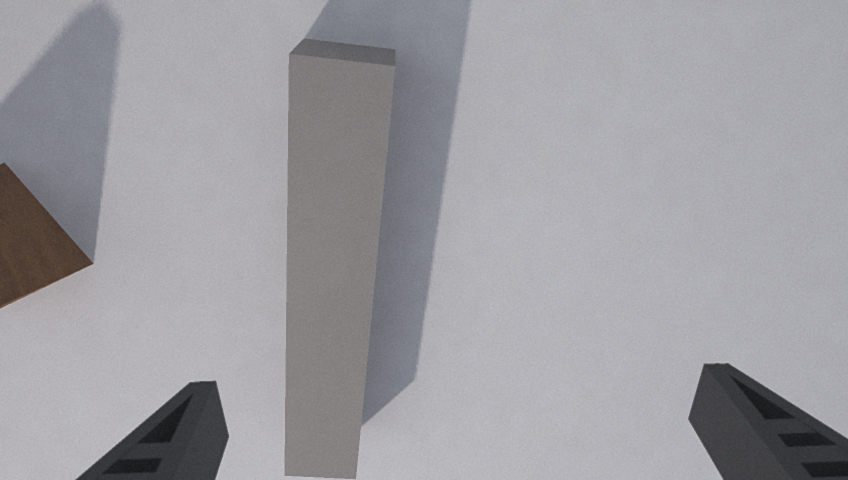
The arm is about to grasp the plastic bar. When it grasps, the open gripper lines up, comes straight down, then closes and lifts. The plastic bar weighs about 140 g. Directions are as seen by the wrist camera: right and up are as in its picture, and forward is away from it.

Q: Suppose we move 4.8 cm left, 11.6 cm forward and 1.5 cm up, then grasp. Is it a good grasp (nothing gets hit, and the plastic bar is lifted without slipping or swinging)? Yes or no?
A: Yes

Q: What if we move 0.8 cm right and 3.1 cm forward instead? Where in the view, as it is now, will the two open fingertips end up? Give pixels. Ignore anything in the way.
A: (303, 370) and (668, 358)

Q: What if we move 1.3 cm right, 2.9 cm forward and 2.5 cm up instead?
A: (319, 267) and (689, 257)

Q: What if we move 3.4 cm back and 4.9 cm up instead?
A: (125, 105) and (821, 92)

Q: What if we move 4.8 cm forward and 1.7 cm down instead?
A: (285, 418) and (612, 406)
